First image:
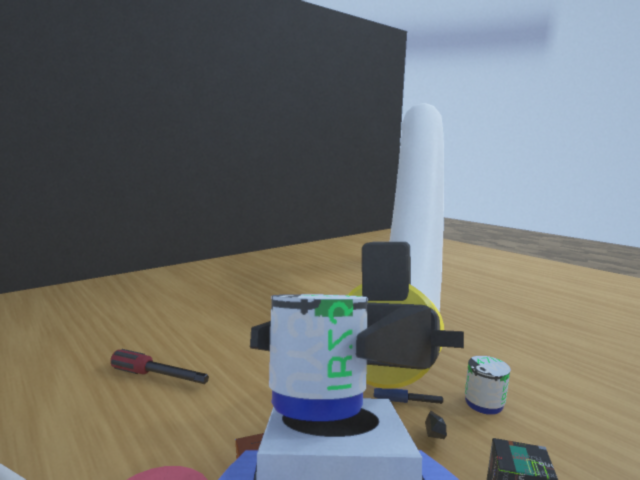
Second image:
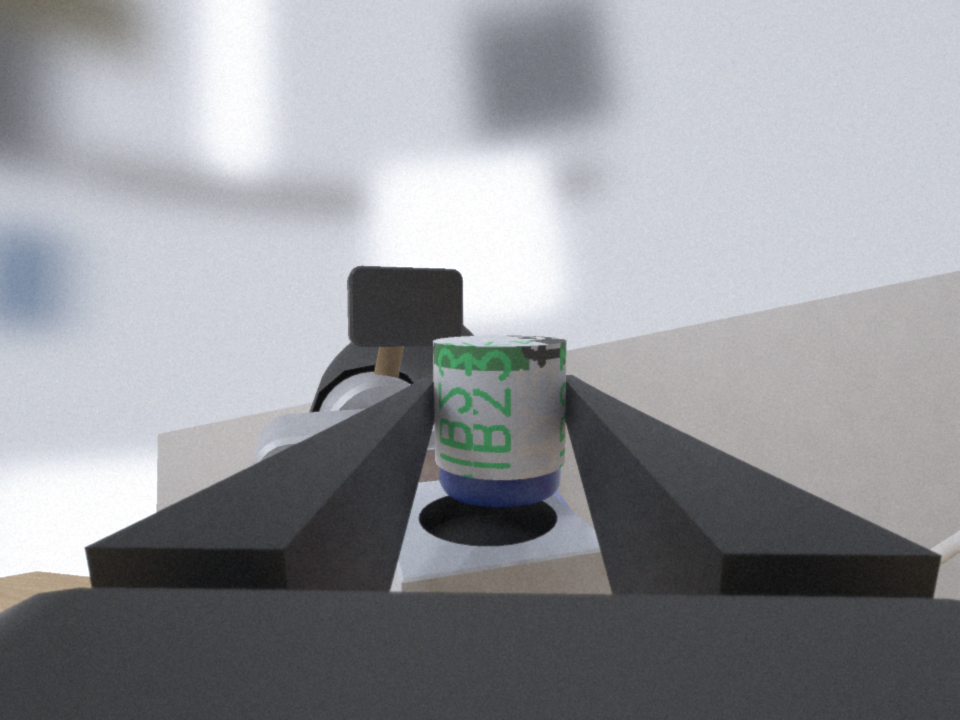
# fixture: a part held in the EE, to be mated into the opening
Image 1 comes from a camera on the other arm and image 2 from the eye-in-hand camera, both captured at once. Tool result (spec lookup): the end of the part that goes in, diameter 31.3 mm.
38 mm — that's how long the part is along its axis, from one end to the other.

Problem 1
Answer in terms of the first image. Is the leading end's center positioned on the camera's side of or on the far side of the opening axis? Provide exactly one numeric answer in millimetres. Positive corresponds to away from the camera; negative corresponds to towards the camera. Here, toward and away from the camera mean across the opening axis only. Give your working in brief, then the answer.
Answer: The first image: leading end at [317, 406], opening at [330, 418]
The second image: leading end at [499, 484], opening at [487, 514]
Let g be the gap along the axis, d the offset away from the first image's camera, and s the offset to the right in the first image
s ≈ -4.8 mm
In the first image it looks 3.7 mm out along the axis: 0.95 g + 0.32 d + 0.01 s = 3.7
In the second image it looks 7.5 mm out along the axis: 0.92 g - 0.37 d - 0.11 s = 7.5
Solving: g = 5.6 mm, d = -4.9 mm
Final answer: -4.9

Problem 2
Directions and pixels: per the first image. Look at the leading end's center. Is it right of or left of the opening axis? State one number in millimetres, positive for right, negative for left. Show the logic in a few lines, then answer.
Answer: Leading end at [317, 406], opening at [330, 418]
Gap along the axis ≈ 5.6 mm
Pushed straight in, it lands at [316, 422]
Its miss has a component of 13.6 px left
Scale that way ≈ 2.86 px/mm
Offset = 13.6 / 2.86 = 4.8 mm
Final answer: -4.8
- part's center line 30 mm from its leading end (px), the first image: [318, 318]
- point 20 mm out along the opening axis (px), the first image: [331, 361]
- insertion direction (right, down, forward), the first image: [-0.02, 1.00, -0.05]
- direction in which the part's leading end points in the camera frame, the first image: [-0.02, 1.00, -0.06]
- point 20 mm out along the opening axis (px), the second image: [487, 436]
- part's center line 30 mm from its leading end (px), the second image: [499, 370]
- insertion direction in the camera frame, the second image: [0.01, 0.99, 0.11]
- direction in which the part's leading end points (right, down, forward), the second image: [0.01, 0.99, 0.12]
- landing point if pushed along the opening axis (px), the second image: [500, 505]
